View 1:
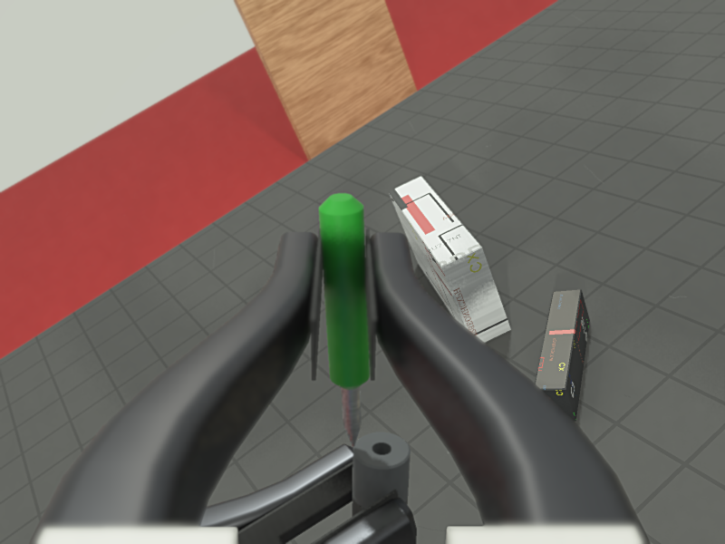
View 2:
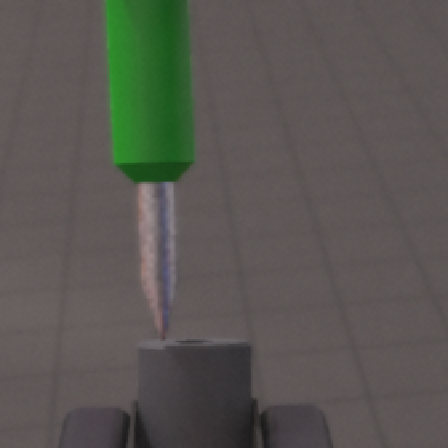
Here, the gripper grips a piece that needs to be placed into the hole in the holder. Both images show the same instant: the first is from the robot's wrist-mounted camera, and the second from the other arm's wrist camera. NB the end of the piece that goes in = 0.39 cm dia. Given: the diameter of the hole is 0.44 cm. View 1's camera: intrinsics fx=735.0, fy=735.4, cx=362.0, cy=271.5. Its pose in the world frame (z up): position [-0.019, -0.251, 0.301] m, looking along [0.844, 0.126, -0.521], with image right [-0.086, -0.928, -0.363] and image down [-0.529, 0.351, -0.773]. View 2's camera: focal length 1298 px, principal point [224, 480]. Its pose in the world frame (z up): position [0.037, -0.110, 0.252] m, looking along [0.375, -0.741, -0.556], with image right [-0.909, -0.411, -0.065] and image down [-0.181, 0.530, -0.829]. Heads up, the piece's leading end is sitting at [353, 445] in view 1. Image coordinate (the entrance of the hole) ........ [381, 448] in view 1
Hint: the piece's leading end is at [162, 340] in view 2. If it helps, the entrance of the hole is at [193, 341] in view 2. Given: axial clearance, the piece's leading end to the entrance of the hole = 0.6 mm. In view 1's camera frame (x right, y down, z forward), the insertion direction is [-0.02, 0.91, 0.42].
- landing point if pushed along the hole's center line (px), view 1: [353, 447]
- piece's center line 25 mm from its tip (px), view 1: [348, 346]
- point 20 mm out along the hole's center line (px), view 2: [191, 152]
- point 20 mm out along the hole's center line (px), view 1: [384, 370]
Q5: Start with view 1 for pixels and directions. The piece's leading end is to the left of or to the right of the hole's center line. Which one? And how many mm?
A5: left, 6 mm
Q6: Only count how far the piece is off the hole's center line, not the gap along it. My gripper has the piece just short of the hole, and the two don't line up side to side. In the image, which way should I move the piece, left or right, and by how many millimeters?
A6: Right, 6 mm
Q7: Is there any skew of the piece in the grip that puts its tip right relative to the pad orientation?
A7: yes
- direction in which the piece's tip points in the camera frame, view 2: [0.03, 0.97, 0.22]
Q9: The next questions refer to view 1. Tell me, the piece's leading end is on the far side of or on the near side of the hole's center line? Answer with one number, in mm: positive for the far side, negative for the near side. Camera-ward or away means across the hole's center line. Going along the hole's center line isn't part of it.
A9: 0
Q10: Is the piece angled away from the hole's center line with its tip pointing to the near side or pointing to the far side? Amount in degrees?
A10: 0.0°
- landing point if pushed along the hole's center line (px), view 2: [162, 345]
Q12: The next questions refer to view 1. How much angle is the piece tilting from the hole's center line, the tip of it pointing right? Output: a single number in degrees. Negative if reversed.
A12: 3.0
